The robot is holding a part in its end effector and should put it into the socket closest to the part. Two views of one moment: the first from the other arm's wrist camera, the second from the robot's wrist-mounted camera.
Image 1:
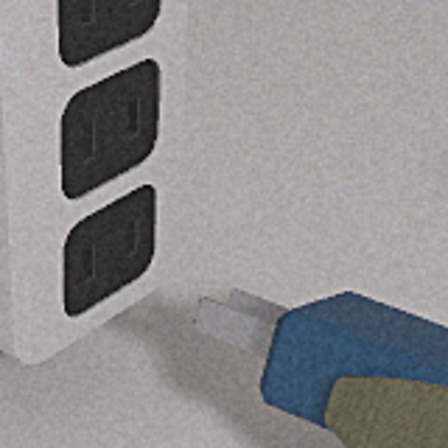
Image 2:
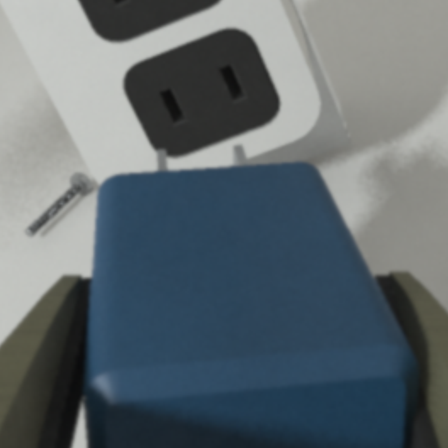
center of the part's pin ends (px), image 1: (213, 307)
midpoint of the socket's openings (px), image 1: (111, 251)
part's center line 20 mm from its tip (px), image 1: (306, 344)
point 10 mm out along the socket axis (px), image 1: (150, 270)
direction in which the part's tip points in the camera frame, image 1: [-0.86, -0.36, 0.36]
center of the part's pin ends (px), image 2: (199, 163)
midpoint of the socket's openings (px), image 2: (202, 95)
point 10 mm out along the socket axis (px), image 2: (200, 116)
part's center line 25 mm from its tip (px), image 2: (215, 241)
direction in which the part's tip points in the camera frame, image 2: [-0.12, -0.29, 0.95]
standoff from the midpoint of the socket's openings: 26.0 mm
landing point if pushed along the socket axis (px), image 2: (204, 100)
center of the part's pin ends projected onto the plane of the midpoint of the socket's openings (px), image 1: (111, 256)
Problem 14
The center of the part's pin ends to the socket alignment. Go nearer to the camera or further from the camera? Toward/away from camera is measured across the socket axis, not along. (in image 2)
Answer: nearer
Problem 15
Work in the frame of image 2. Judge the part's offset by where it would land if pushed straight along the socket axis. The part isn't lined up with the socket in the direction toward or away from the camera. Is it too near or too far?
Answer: Too far
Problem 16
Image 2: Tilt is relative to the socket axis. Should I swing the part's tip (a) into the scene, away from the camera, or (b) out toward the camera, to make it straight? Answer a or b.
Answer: b
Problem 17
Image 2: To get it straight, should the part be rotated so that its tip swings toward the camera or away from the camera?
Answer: Toward the camera
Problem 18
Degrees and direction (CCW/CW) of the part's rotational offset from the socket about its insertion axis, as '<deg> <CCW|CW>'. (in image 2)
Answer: 21.9 CW
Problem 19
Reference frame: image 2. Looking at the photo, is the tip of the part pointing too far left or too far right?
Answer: It's pointing too far left.
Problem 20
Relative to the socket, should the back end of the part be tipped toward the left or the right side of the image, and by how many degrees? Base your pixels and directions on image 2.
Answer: Toward the left side, 6.7 degrees
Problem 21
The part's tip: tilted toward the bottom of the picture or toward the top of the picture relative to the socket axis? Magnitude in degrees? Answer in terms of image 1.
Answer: 4.7° down
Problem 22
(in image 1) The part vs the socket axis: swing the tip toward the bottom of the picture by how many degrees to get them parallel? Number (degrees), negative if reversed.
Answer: -4.7
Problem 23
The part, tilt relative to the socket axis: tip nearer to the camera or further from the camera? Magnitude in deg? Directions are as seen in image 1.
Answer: 5.7° nearer
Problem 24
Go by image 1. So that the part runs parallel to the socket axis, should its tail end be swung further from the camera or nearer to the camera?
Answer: nearer
